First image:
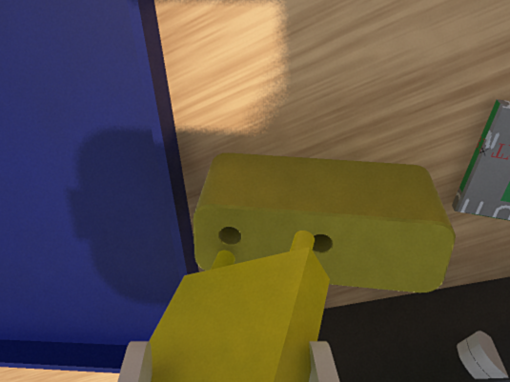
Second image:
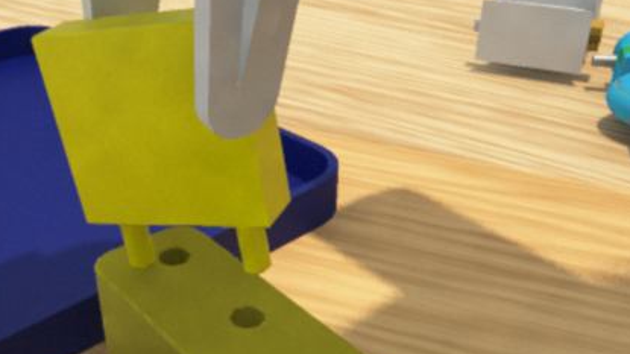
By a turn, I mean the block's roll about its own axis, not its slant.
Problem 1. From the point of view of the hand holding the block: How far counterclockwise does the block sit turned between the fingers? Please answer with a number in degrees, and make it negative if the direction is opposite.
32
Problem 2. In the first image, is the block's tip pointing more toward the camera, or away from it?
Away
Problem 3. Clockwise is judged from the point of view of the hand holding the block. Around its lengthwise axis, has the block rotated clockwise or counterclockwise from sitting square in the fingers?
Counterclockwise
